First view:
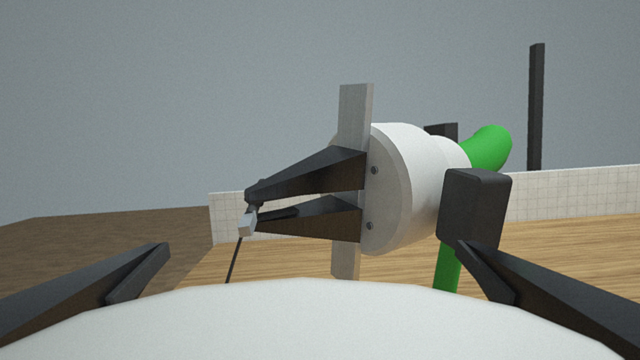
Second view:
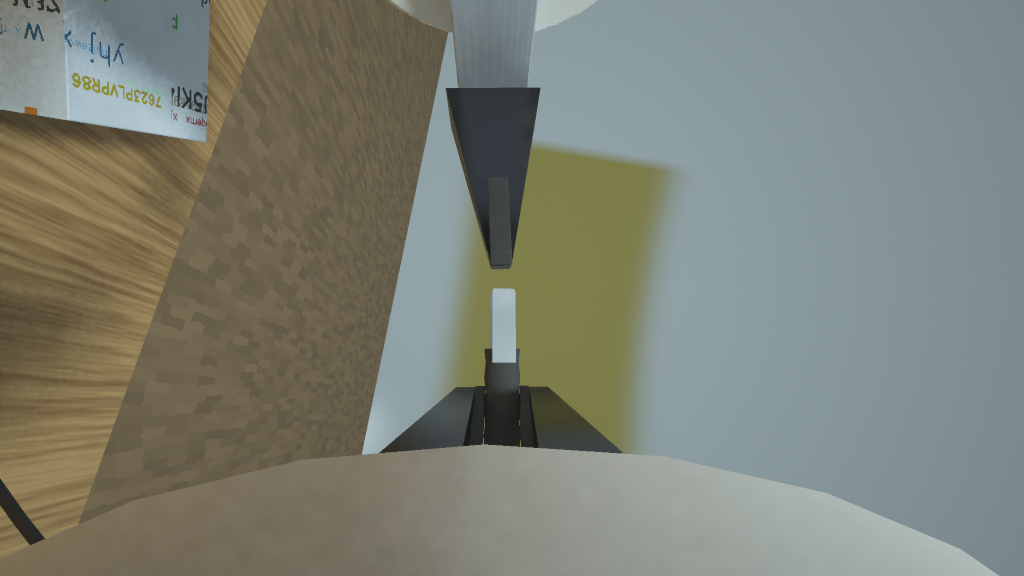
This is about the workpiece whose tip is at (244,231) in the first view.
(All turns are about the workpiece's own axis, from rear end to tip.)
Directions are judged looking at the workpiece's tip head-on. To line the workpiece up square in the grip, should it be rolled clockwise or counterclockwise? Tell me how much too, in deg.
Clockwise, 9.7 deg
